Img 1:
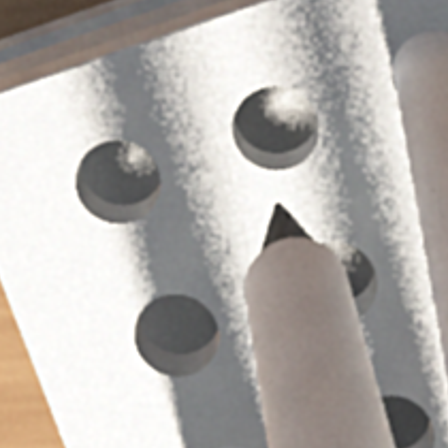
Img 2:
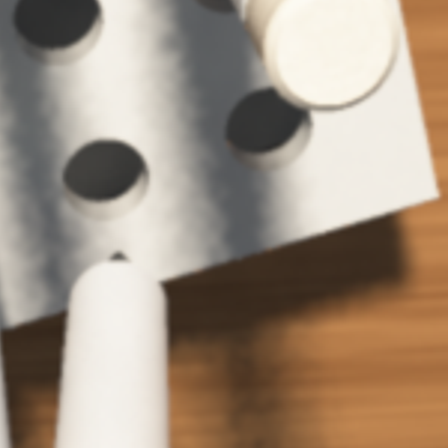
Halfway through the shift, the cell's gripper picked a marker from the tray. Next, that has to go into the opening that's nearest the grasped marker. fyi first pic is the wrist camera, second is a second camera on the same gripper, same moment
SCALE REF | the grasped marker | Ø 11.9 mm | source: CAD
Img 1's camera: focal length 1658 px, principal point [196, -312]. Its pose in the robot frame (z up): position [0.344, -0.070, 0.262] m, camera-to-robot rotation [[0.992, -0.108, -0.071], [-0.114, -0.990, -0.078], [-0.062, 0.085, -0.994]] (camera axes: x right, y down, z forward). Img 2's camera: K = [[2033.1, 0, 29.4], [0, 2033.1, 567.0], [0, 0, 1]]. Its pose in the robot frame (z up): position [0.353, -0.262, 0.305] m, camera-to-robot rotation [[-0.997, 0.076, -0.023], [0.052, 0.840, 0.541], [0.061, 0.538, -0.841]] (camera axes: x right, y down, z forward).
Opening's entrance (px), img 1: [275, 128]
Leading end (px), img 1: [278, 206]
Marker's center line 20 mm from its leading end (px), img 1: [296, 289]
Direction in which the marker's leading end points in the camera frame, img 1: [-0.05, -0.17, 0.98]
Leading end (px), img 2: [119, 255]
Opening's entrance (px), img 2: [105, 180]
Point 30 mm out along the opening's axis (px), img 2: [127, 266]
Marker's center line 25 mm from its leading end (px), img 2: [116, 323]
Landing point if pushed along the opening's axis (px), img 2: [100, 178]
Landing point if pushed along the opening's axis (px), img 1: [280, 130]
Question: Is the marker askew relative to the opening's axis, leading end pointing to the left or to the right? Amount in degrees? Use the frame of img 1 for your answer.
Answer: Left, 6.8°
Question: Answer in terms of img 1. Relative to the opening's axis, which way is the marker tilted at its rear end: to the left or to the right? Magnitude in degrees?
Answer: Right, 6.8°
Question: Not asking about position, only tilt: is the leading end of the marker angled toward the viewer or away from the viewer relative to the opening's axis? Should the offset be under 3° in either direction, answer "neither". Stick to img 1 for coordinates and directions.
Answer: Toward
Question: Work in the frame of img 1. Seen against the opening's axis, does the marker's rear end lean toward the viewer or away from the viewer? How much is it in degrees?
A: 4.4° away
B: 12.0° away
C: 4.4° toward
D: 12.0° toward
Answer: A
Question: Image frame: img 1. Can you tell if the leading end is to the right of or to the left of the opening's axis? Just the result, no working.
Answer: Right
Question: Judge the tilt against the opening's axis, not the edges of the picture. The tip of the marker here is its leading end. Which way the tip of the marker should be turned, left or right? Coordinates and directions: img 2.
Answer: It should be turned to the left.
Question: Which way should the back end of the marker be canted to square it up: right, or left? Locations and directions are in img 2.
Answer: It should be canted right.
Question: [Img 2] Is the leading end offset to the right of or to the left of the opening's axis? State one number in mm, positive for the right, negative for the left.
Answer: -0.6
